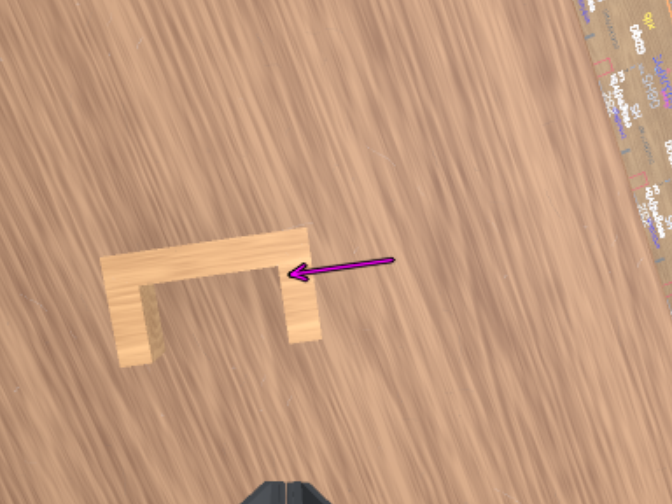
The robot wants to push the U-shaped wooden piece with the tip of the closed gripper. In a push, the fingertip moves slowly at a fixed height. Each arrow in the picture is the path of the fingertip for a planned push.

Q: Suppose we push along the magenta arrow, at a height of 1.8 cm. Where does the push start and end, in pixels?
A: From [392, 259] to [291, 274]

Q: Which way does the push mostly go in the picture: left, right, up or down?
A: left

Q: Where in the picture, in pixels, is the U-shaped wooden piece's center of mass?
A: [213, 281]

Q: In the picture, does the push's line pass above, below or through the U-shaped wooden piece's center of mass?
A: Through it

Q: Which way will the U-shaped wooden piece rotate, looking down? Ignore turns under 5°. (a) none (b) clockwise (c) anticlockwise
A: a
